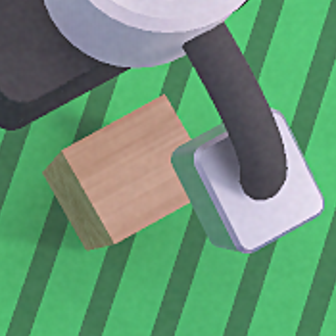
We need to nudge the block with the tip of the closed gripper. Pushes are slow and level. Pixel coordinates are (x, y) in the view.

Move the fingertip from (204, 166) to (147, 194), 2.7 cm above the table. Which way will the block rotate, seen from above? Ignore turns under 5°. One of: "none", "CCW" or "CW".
CW
